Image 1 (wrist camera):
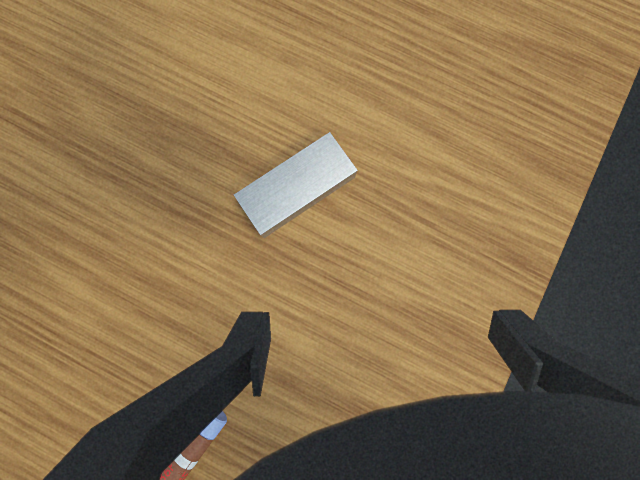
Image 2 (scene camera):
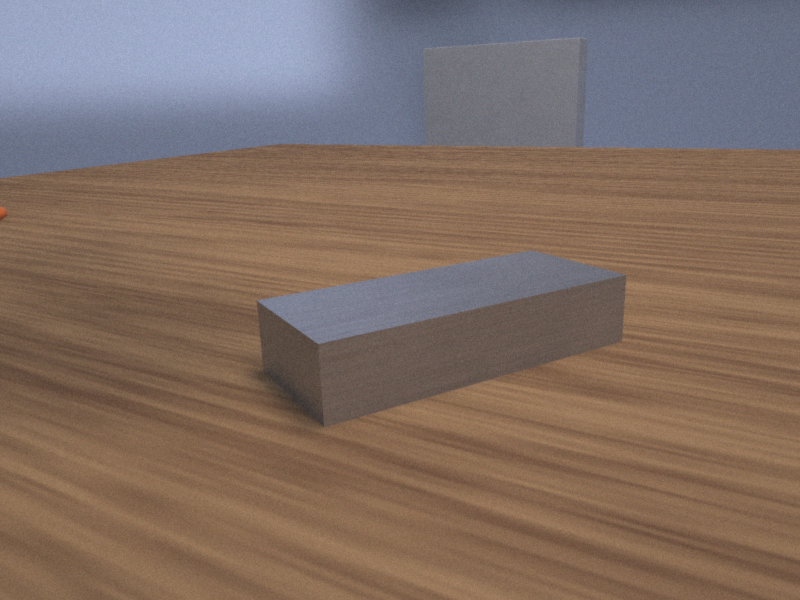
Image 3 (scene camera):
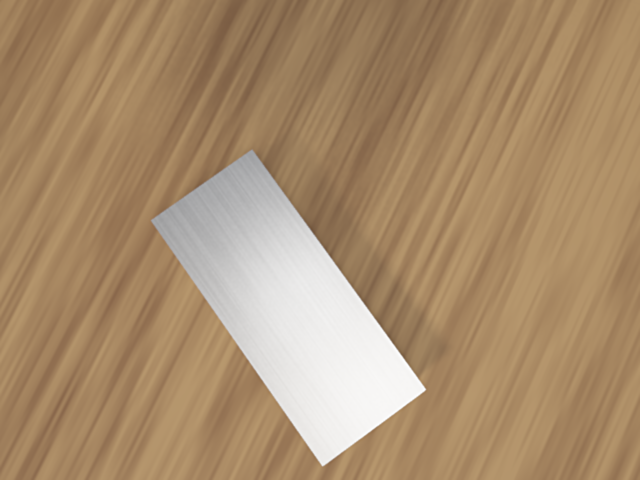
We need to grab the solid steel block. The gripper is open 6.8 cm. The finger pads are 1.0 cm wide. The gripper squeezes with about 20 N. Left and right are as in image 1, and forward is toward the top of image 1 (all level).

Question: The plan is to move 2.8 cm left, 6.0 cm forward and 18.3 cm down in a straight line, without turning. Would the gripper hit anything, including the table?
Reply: Yes.
